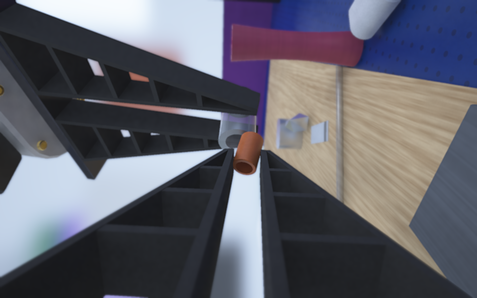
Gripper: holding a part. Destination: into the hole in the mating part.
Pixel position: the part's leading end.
(252,140)
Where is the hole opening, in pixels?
(236,142)
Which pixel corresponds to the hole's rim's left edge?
(225,141)
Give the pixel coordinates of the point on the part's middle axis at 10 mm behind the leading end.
(246,158)
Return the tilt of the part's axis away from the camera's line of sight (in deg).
47 degrees
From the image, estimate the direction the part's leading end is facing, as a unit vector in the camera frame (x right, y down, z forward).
[0.24, -0.73, 0.64]
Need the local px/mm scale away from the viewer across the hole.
1.6
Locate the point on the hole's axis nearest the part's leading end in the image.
(236,145)
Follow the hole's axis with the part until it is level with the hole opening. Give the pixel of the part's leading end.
(252,137)
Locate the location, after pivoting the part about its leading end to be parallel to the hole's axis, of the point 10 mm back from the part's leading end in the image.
(251,159)
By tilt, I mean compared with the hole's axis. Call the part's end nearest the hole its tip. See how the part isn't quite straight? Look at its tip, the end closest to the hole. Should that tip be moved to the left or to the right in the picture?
Left
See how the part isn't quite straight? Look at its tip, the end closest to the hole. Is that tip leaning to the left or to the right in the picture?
Right
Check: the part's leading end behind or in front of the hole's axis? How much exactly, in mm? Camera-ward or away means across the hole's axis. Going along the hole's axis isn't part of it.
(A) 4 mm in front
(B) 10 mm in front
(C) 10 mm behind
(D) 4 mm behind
A
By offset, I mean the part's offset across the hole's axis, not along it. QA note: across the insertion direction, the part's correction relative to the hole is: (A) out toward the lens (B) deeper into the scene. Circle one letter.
B
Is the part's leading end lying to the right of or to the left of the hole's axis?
right
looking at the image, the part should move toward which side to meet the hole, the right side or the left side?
the left side
